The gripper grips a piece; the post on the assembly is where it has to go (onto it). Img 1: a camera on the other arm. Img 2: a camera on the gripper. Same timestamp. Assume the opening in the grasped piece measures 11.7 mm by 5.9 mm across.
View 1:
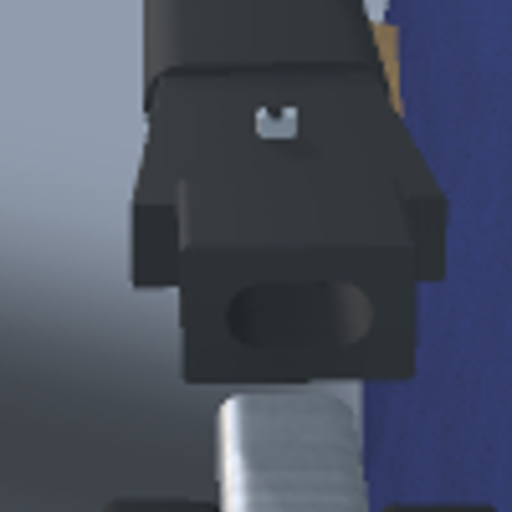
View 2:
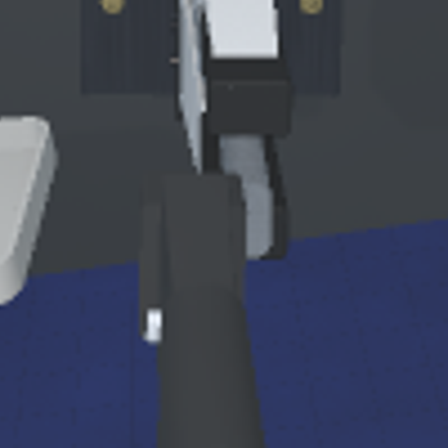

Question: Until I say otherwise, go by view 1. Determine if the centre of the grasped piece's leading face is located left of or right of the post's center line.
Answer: right
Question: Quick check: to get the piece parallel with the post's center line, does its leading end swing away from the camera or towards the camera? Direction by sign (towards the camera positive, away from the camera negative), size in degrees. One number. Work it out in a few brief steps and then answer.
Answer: Leading end at (299, 315)
50 mm back along its center line: (255, 22)
If it were straight, that would be at (265, 17)
The difference has a component of 4.0 px away from the camera
At about 8.18 px/mm, that's 4.0 / 8.18 = 0.5 mm
Its rear end leans asin(0.5 / 50) = 1° that way, so its leading end points towards the camera
Final answer: -1
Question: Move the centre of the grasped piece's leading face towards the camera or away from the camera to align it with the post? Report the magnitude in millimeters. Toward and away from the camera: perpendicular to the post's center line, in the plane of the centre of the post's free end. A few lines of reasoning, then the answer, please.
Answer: View 1: leading end at (299, 315), post at (286, 421)
View 2: leading end at (189, 235), post at (251, 221)
Let g be the gap along the axis, d the offset away from view 1's camera, and s the offset to the right in view 1
s ≈ 1.9 mm
In view 1 it looks 7.5 mm out along the axis: 0.66 g - 0.75 d + 0.01 s = 7.5
In view 2 it looks -8.3 mm across the axis (right is positive): 0.97 d - 0.25 s = -8.3
Solving: g = 2.2 mm, d = -8.1 mm
Final answer: 8.1 mm away
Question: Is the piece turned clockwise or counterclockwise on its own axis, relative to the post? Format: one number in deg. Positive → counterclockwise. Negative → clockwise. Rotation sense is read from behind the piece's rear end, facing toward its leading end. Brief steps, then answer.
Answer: Across its leading end, its midline runs from (180, 318) to (417, 313)
Matched to the post, that would run from (180, 316) to (417, 315)
So it's rolled about 1° clockwise
Final answer: -1
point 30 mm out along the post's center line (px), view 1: (266, 200)
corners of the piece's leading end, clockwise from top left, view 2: (140, 169), (241, 171), (236, 300), (137, 298)
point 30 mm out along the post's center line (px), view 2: (271, 359)
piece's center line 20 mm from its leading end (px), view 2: (196, 321)
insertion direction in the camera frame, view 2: [0.04, -0.29, 0.96]
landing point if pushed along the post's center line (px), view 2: (188, 227)
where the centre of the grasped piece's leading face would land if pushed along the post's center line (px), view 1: (301, 333)
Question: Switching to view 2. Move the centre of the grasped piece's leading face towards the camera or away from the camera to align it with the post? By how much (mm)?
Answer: 0.1 mm towards
